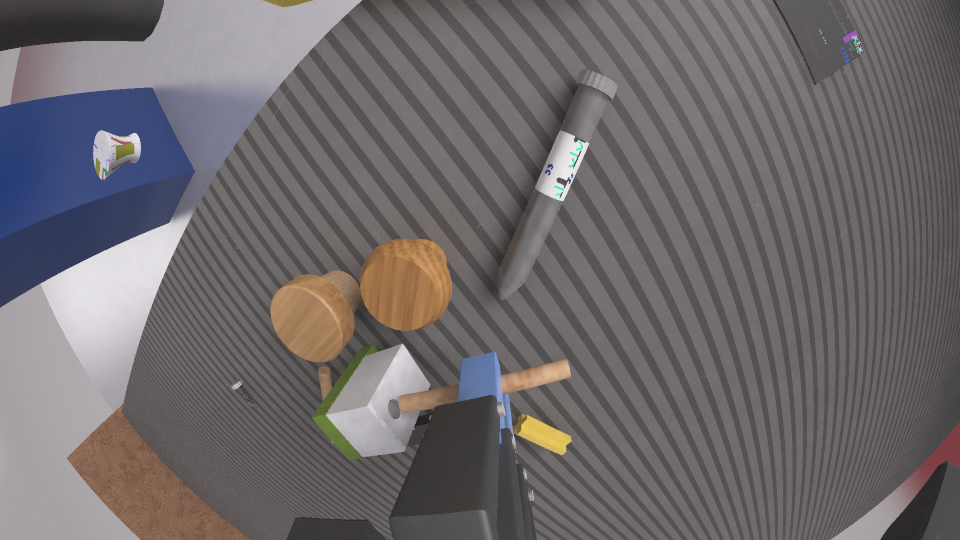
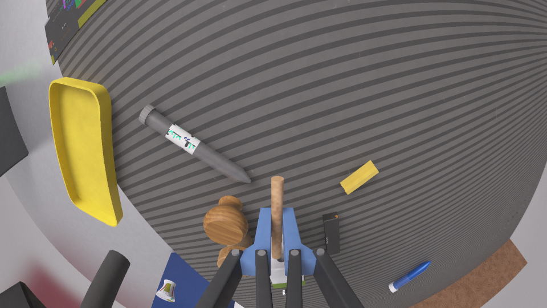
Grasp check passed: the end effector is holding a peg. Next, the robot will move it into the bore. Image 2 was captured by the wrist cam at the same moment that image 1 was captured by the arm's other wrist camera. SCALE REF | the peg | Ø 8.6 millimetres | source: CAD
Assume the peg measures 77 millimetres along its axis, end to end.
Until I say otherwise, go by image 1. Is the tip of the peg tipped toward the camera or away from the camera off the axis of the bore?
Toward
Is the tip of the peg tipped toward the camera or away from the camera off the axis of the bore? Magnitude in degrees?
Toward, 12°
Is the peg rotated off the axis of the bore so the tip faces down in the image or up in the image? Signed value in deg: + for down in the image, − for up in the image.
-4
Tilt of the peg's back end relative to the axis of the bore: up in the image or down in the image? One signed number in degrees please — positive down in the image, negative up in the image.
+4
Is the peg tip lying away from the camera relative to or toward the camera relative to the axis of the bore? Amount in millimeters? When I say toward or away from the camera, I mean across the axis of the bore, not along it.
Toward, 4.2 mm
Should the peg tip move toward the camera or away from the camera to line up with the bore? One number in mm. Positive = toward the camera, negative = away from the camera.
-4.2
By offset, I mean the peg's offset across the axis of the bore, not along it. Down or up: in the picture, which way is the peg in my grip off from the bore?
up
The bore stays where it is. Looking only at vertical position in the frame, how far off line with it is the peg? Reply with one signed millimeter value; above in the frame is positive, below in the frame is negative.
+1.5 mm
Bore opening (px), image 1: (394, 409)
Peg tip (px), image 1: (402, 404)
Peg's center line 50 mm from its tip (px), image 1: (508, 383)
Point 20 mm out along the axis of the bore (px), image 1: (429, 401)
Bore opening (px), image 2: (281, 257)
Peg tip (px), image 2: (276, 255)
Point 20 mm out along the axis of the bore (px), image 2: (278, 245)
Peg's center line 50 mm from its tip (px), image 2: (277, 210)
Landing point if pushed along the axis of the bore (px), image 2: (278, 260)
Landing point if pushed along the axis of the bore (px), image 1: (388, 407)
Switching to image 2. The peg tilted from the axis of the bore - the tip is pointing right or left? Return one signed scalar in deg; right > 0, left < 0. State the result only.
-12
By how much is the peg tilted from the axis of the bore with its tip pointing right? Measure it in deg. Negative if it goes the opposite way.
-12
